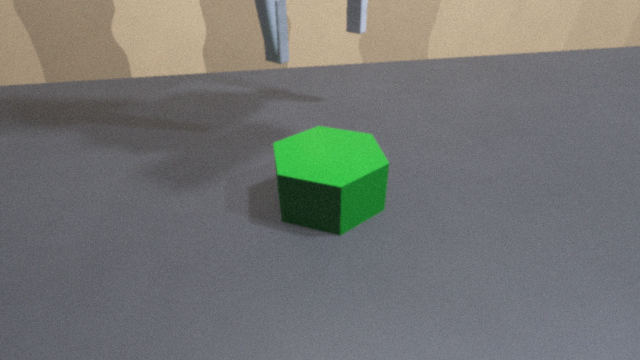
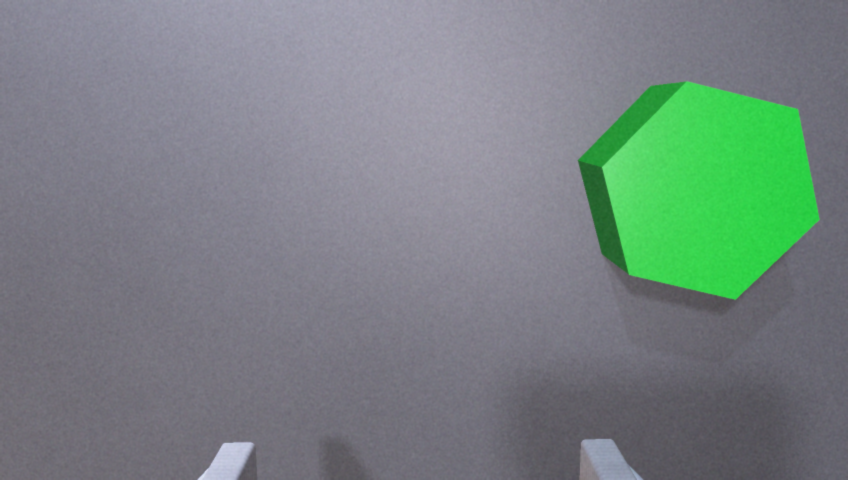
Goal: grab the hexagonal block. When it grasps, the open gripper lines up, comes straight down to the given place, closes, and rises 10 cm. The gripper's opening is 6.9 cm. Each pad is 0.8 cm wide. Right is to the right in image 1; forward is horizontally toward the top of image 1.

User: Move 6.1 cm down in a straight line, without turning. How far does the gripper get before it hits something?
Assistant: About 4.8 cm
